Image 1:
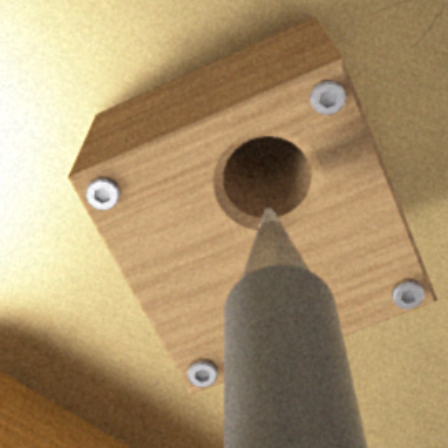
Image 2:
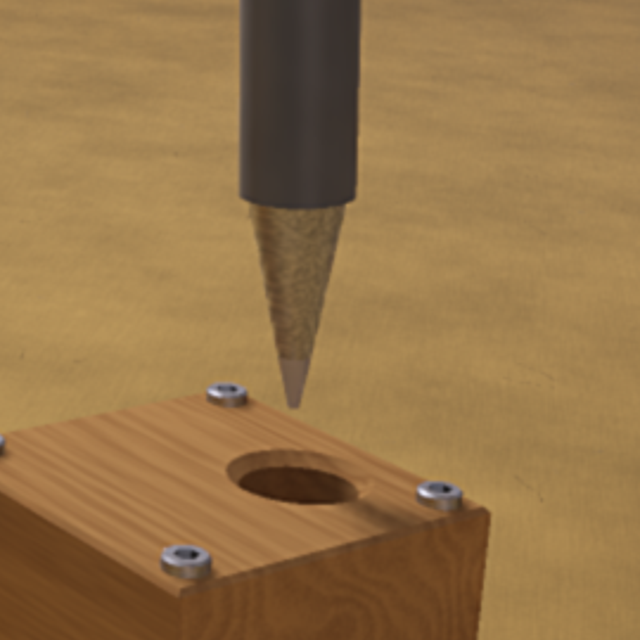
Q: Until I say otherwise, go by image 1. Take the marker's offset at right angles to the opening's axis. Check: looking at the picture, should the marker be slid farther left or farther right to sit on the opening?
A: Farther right

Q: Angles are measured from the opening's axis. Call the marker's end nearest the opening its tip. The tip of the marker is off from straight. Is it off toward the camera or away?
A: toward

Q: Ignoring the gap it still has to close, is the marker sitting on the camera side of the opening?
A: No

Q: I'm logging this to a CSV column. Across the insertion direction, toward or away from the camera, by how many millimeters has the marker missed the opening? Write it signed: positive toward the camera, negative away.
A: -1.6
